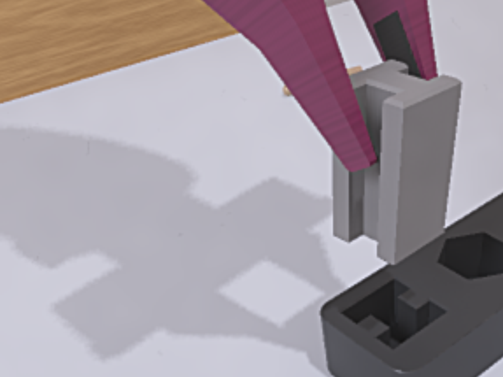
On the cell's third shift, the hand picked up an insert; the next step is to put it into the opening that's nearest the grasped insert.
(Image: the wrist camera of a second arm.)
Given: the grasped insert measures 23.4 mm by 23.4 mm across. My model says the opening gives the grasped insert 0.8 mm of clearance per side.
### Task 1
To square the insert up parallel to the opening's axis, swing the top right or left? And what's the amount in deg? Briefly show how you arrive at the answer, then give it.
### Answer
Bottom at [388, 236]
30 mm back along its center line: [393, 136]
If it were straight, that would be at [386, 140]
The difference has a component of 7.4 px right
At about 3.8 px/mm, that's 7.4 / 3.8 = 1.9 mm
Its top leans asin(1.9 / 30) = 4° that way, so its bottom points left
So: 4° left
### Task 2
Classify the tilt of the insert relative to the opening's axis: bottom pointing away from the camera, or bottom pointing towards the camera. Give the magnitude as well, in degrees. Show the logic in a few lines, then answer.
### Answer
If it were straight, the insert would be seen about 55° from end-on
It's seen about 59° from end-on
Its top leans 59 - 55 = 4° away from the camera, so its bottom points towards the camera
So: 4° towards
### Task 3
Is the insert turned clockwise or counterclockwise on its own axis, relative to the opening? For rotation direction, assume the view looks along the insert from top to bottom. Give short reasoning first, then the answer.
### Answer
Across its bottom, its midline runs from [361, 224] to [416, 250]
Matched to the opening, that would run from [364, 223] to [414, 251]
So it's rolled about 6° counterclockwise
So: counterclockwise
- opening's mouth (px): [393, 310]
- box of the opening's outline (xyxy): [344, 280, 444, 343]
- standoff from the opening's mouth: 28.5 mm
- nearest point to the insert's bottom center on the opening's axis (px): [392, 237]
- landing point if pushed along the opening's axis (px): [390, 309]
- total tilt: 5°
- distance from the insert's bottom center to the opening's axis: 1.3 mm
